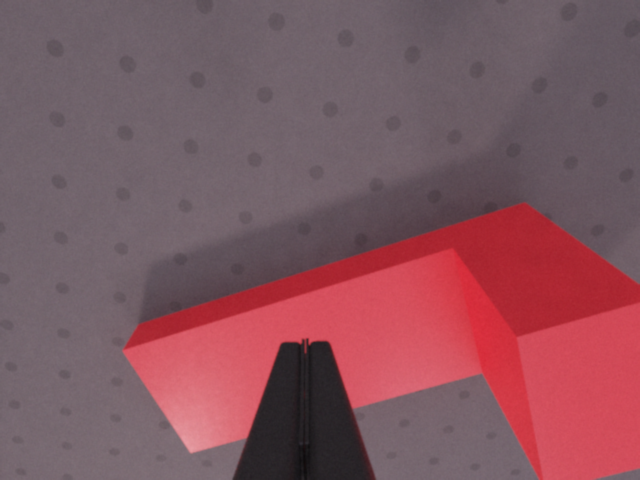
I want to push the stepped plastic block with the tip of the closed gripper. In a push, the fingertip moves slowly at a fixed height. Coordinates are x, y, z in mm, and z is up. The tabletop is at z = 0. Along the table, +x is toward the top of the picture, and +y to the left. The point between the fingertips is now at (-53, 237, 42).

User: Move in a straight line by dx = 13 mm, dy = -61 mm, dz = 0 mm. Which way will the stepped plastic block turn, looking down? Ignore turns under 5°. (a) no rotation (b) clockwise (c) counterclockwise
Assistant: b
